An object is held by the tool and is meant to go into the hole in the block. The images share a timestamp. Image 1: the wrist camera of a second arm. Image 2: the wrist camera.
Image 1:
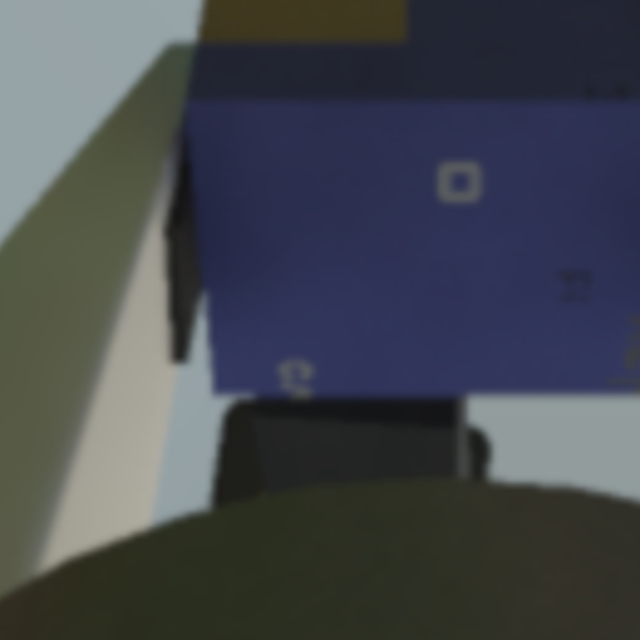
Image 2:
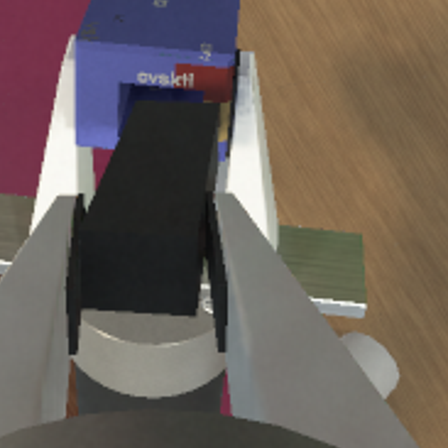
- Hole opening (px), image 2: [159, 114]
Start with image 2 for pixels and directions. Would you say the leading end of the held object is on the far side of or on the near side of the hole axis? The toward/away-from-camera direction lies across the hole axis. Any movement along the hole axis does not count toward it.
Near side
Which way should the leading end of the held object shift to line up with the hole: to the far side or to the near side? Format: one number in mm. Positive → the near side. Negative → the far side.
-4.3
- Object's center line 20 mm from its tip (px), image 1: [371, 458]
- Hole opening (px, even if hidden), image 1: [417, 288]
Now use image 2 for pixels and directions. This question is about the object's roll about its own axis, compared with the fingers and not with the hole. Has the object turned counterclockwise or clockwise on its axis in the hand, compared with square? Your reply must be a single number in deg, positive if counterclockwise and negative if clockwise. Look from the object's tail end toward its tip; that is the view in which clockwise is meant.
-1
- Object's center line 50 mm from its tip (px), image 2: [145, 244]
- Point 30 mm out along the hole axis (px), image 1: [419, 531]
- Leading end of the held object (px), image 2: [177, 131]
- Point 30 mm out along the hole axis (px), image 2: [141, 199]
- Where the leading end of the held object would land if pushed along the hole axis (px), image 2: [183, 101]
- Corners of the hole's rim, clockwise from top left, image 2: [118, 82], [204, 90], [199, 145], [117, 136]
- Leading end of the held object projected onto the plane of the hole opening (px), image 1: [358, 252]
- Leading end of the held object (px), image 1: [361, 351]
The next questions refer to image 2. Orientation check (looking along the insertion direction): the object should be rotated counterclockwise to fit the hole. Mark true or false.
False
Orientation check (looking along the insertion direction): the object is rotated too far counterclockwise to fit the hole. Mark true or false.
True
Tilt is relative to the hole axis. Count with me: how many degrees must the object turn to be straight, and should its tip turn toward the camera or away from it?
13 degrees, toward the camera.
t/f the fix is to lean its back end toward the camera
false
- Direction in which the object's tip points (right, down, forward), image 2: [0.14, -0.27, 0.95]
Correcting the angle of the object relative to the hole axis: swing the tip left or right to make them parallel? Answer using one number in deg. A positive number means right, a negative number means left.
-2
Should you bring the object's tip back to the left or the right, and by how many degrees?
The left, 2°
